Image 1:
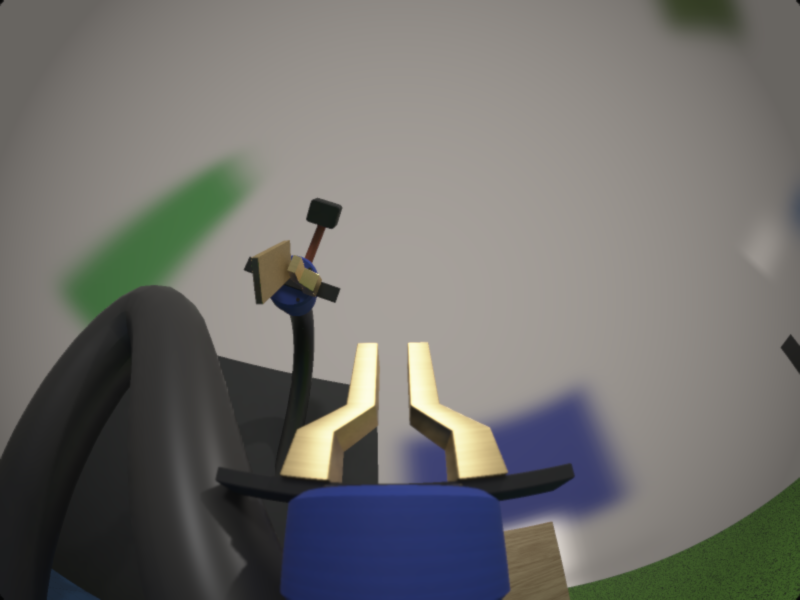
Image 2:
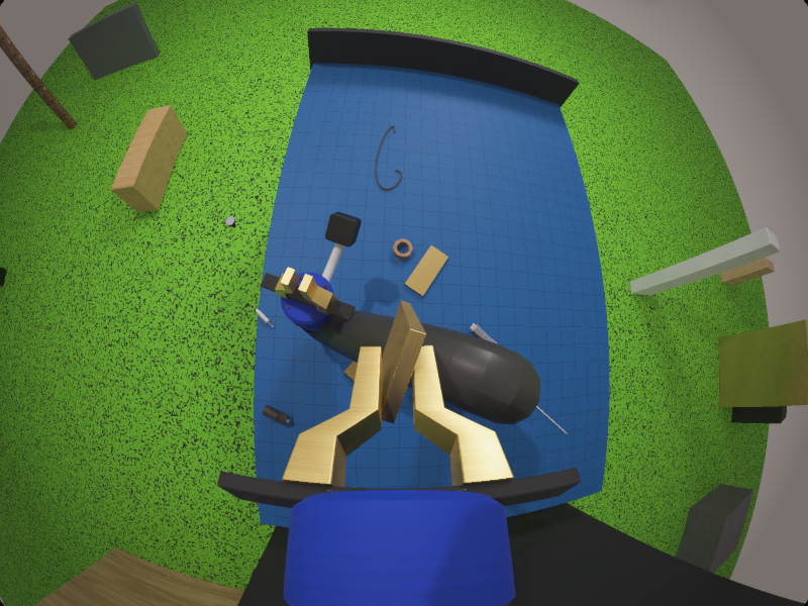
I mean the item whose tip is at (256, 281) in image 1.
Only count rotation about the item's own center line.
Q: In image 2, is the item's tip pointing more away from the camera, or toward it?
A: Away
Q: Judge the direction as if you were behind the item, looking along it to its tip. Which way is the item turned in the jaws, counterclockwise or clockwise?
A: Clockwise
